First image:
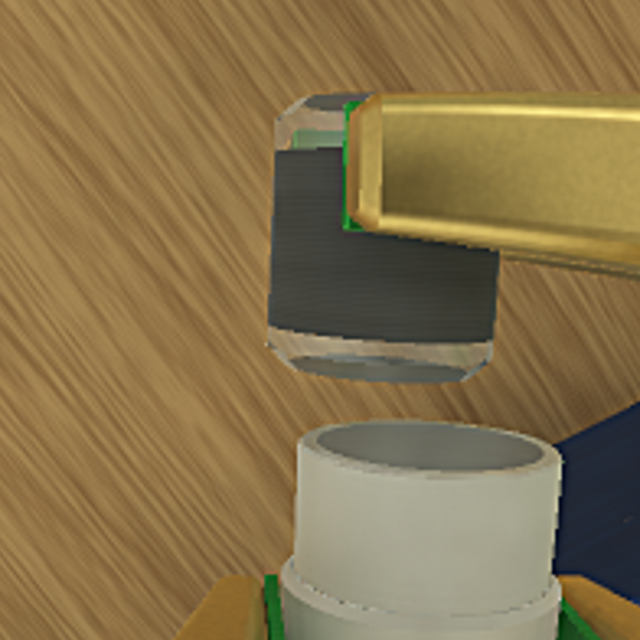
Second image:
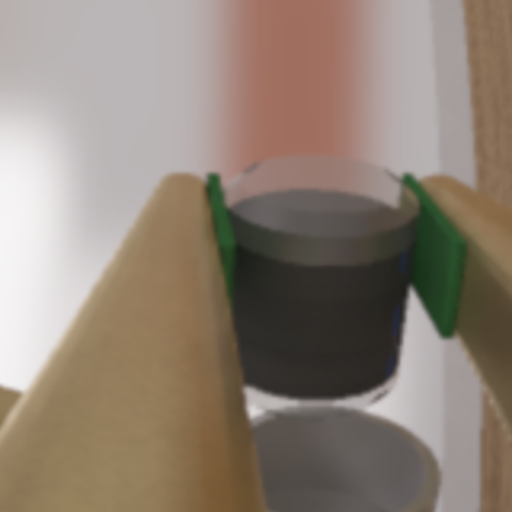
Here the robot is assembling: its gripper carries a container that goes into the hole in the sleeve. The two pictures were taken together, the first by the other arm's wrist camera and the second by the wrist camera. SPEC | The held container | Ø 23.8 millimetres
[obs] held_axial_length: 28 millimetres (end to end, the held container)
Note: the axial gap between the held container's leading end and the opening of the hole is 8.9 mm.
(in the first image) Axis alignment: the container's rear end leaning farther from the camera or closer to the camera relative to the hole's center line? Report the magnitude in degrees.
closer, 0.4°
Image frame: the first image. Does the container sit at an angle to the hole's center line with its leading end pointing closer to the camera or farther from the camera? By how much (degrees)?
farther, 0.4°
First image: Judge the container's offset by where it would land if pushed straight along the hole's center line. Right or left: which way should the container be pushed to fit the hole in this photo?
It should be pushed to the right.
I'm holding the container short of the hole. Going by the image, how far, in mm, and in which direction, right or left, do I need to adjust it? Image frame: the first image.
6.1 mm, right
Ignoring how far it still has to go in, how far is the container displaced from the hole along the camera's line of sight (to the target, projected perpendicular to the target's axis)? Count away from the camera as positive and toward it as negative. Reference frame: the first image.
-4.8 mm
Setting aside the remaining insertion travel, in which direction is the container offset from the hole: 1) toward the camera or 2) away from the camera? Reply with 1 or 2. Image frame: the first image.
1
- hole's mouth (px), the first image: (430, 444)
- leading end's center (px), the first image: (378, 367)
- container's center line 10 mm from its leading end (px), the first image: (384, 273)
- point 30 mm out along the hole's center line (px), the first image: (442, 173)
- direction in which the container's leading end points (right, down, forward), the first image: [-0.04, 0.97, 0.24]
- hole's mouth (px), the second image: (327, 464)
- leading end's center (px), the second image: (305, 377)
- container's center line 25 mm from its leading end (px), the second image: (320, 201)
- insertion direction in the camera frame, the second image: [-0.02, 0.98, 0.22]
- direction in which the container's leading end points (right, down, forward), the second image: [0.00, 0.97, 0.24]
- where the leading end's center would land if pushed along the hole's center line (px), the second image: (299, 433)
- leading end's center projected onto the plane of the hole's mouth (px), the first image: (374, 450)
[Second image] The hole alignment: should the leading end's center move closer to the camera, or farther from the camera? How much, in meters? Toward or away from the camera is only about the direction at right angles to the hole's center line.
closer, 0.0065 m
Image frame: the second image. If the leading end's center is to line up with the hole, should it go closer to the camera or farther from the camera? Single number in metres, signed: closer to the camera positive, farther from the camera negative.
0.0065
